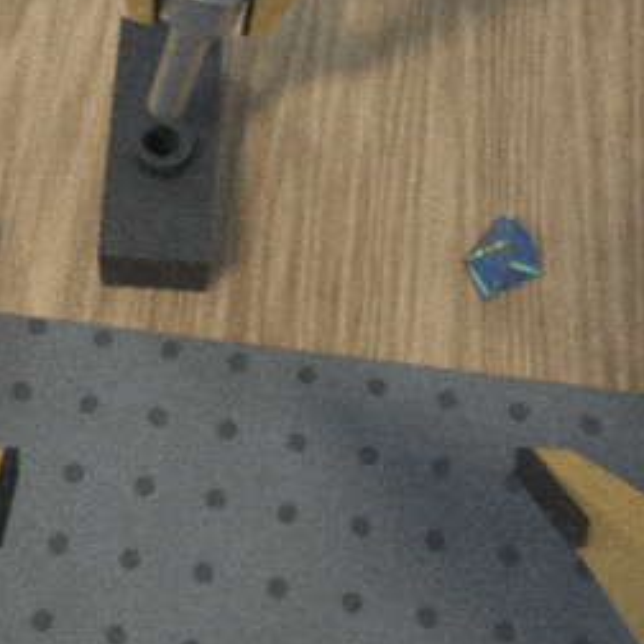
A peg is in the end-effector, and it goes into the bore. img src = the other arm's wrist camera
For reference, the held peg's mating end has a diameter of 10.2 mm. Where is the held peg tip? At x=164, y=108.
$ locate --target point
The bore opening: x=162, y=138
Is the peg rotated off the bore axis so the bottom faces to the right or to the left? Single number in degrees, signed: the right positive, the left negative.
-13.2

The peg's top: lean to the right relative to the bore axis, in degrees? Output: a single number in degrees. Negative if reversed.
13.2

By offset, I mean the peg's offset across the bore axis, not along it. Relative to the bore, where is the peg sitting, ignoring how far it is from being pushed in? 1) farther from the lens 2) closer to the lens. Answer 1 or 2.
1

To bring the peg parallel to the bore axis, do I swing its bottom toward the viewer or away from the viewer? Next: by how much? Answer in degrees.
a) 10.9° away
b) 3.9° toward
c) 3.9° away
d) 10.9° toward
a

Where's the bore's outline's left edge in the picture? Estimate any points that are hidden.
x=145, y=138

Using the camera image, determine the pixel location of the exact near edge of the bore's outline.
x=162, y=154

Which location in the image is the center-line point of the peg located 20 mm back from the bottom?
x=181, y=59

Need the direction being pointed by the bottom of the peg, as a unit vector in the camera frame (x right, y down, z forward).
[-0.21, 0.51, 0.83]

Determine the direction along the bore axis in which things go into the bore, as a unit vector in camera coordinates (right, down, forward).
[0.02, 0.36, 0.93]

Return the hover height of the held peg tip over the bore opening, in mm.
14
